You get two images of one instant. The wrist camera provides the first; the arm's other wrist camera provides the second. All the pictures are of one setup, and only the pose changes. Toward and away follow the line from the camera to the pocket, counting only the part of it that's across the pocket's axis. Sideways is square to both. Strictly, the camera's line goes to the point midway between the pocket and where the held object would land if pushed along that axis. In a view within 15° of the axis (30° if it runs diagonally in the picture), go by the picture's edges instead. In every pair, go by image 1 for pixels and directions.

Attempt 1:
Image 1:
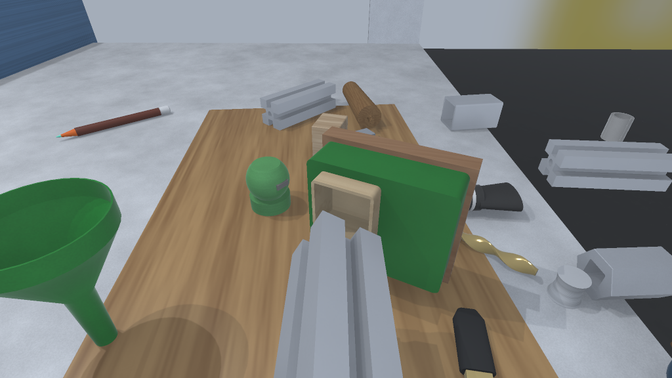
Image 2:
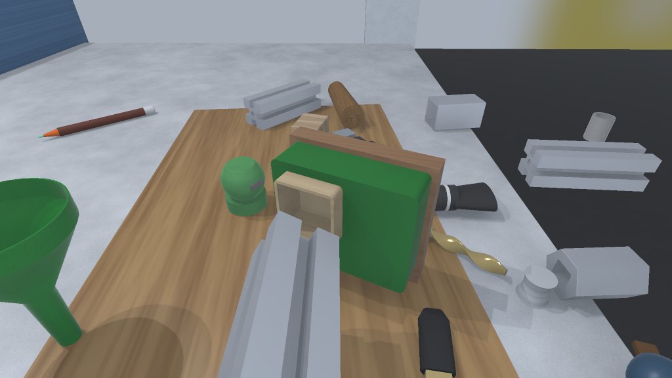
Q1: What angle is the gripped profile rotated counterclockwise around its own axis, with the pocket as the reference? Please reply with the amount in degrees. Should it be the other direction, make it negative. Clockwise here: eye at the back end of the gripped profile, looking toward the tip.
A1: -29
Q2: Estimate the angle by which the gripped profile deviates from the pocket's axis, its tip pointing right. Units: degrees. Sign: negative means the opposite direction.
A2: -23
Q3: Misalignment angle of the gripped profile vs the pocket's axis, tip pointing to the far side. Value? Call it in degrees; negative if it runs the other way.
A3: 14
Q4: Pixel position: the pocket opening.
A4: (340, 215)
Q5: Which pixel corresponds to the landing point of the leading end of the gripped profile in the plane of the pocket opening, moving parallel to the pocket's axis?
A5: (353, 220)

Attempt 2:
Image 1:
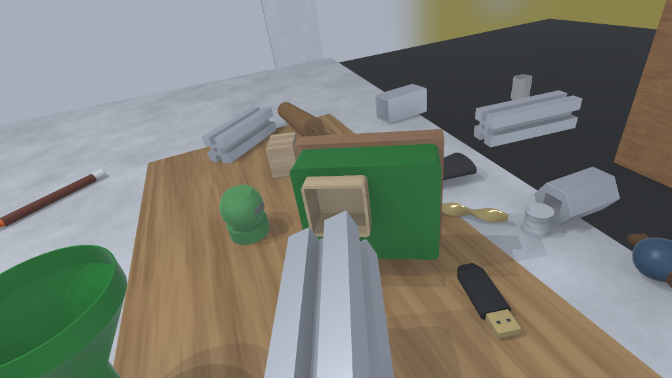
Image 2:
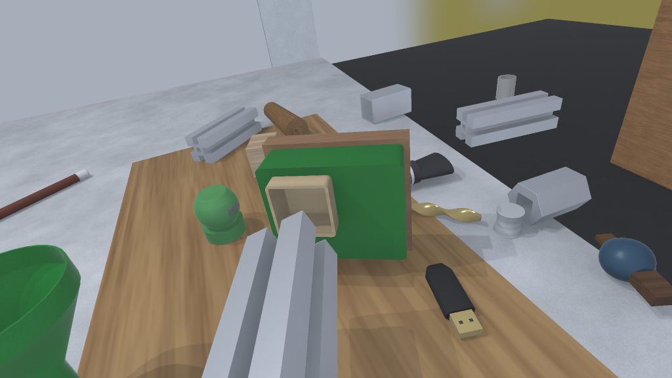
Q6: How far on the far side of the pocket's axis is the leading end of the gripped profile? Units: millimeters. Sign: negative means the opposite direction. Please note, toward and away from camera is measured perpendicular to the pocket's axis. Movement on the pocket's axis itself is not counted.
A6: -3.5
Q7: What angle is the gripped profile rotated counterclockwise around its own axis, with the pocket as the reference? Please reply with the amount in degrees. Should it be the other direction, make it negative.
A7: 22
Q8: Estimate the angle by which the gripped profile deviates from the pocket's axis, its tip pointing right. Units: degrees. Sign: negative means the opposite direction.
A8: -9
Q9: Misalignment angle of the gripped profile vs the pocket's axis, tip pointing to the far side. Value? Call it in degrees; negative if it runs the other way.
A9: 2
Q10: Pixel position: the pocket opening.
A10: (336, 212)
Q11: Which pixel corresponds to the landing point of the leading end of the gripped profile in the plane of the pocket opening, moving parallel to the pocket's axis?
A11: (343, 209)

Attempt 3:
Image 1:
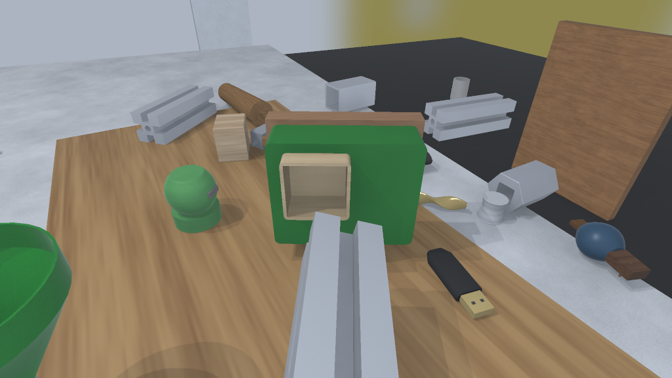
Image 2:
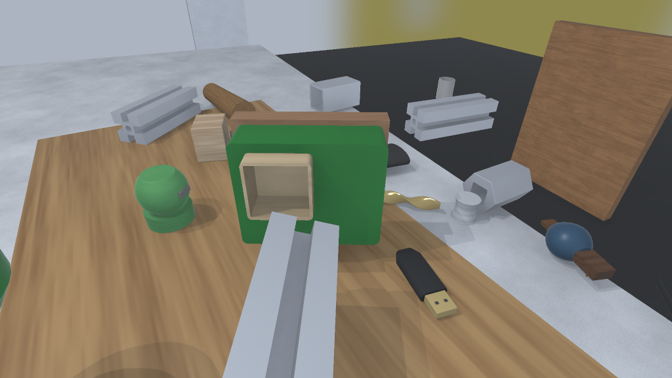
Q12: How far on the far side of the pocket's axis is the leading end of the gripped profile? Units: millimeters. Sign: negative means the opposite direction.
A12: 11.8
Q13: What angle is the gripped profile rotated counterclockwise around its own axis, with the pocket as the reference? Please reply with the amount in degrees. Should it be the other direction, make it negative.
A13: -14
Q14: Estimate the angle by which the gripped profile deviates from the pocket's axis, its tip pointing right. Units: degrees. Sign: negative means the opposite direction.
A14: 2
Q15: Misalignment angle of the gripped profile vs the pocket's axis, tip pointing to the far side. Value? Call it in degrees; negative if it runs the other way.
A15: -2
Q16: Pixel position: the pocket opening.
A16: (315, 193)
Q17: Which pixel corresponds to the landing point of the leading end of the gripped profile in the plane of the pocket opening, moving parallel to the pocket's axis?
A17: (340, 213)
